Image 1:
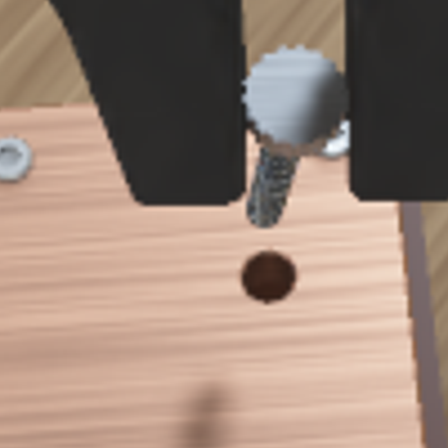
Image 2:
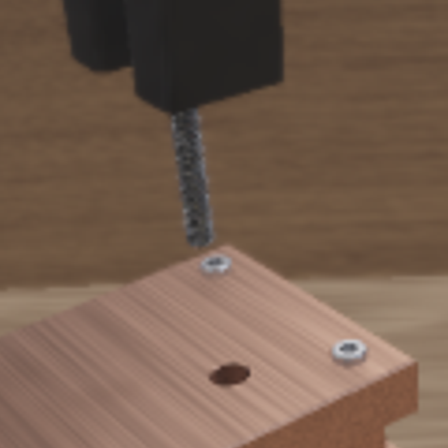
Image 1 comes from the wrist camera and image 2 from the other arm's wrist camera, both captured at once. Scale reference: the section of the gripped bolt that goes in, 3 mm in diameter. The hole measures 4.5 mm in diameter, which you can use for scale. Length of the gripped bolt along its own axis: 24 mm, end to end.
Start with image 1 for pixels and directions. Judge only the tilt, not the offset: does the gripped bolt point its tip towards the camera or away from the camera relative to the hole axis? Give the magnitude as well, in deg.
4° away
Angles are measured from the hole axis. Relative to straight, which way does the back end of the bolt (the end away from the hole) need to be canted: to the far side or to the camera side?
Far side
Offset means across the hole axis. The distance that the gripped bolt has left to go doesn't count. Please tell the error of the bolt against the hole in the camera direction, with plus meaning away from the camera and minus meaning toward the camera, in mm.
-1.5 mm
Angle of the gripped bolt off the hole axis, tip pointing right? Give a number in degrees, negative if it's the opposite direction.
-6
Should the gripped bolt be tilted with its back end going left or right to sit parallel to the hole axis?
Left
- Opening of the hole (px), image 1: (268, 276)
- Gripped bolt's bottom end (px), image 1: (263, 211)
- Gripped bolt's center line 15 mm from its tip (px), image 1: (283, 142)
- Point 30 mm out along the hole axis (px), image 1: (260, 125)
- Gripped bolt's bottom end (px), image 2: (200, 240)
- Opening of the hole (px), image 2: (229, 374)
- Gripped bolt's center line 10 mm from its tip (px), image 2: (190, 161)
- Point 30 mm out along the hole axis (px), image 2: (201, 131)
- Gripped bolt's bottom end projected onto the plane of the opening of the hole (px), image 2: (217, 378)
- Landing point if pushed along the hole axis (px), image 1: (268, 293)
